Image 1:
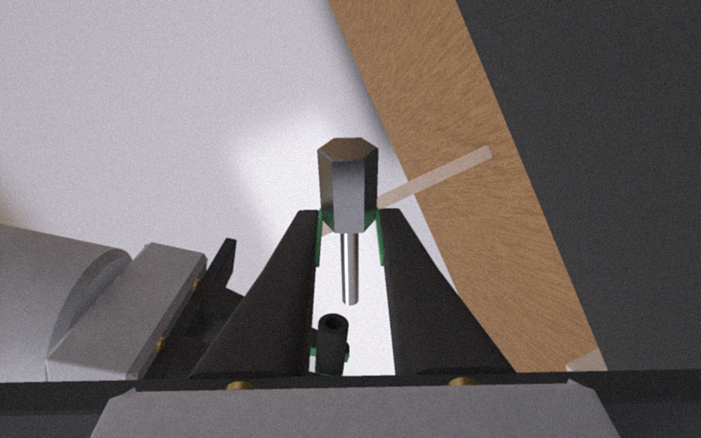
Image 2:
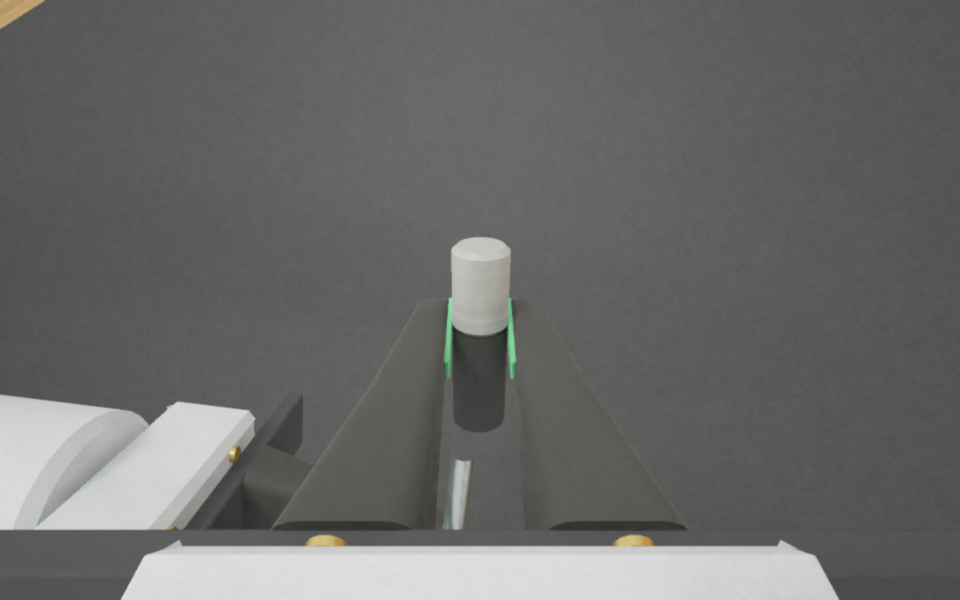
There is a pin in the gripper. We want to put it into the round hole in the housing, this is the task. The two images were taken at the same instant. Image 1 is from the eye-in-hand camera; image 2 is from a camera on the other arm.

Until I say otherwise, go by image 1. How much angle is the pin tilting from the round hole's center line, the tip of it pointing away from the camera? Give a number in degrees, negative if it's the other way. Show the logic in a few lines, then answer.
Tip at (350, 299)
50 mm back along its center line: (348, 176)
If it were straight, that would be at (365, 170)
The difference has a component of 6.7 px towards the camera
At about 1.3 px/mm, that's 6.7 / 1.3 = 5.2 mm
Its tail end leans asin(5.2 / 50) = 6° that way, so its tip points away from the camera
So: +6
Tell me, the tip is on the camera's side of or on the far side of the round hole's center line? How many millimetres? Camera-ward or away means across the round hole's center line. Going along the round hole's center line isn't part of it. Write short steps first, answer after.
Image 1: tip at (350, 299), round hole at (333, 323)
Image 2: tip at (463, 454), round hole at (478, 417)
Let g be the gap along the axis, d the offset away from image 1's camera, and s the offset to the right in image 1
s ≈ 5.3 mm
In image 1 it looks 8.7 mm out along the axis: 0.73 g + 0.69 d - 0.02 s = 8.7
In image 2 it looks -3.8 mm across the axis (right is positive): 1.0 d - 0.03 s = -3.8
Solving: g = 15.5 mm, d = -3.6 mm
So: camera's side, 3.6 mm
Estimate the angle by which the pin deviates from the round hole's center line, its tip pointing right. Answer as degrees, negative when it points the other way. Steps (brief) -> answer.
Tip at (350, 299)
50 mm back along its center line: (348, 176)
If it were straight, that would be at (365, 170)
The difference has a component of 16.6 px left
At about 3.39 px/mm, that's 16.6 / 3.39 = 4.9 mm
Its tail end leans asin(4.9 / 50) = 6° that way, so its tip points right
So: +6
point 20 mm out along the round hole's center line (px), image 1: (337, 281)
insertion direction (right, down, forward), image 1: [-0.09, 0.87, 0.48]
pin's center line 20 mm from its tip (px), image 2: (455, 517)
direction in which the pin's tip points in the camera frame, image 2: [0.11, -0.94, -0.33]
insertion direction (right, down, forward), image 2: [0.01, -0.91, -0.43]
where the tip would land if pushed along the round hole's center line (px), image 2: (463, 403)
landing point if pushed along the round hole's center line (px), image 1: (346, 331)
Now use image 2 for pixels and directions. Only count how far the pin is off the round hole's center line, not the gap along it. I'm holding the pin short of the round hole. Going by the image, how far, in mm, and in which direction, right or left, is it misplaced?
3.7 mm, left
